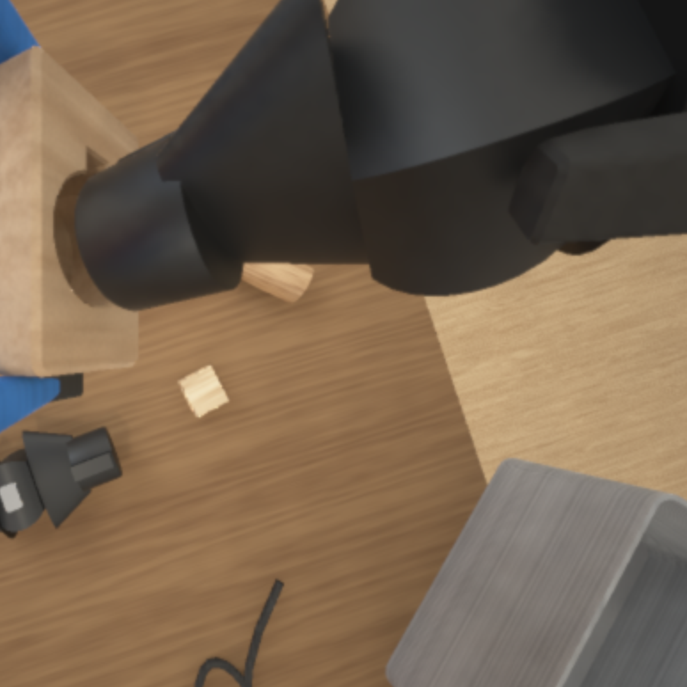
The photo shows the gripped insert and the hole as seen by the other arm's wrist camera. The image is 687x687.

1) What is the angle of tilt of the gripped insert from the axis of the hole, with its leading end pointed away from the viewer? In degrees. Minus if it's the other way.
1

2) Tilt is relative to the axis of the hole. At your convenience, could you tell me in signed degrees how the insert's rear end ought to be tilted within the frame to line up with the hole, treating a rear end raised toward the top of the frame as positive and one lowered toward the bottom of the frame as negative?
-9°

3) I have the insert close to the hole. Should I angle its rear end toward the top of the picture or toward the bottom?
Bottom

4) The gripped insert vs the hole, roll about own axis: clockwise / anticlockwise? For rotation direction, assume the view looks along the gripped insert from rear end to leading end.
clockwise

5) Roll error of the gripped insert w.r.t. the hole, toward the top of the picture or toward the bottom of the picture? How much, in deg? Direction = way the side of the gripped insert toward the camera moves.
up, 17 deg

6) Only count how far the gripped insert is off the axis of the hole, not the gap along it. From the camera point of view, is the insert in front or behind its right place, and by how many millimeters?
In front, 3.4 mm

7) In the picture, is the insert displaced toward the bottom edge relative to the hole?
Yes
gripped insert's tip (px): [118, 245]
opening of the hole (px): [98, 242]
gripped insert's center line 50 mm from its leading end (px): [396, 147]
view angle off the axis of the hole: 56 deg
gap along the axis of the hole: 7.5 mm
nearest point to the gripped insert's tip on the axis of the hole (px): [125, 237]
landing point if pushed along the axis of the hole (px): [91, 249]
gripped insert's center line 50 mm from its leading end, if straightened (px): [399, 203]
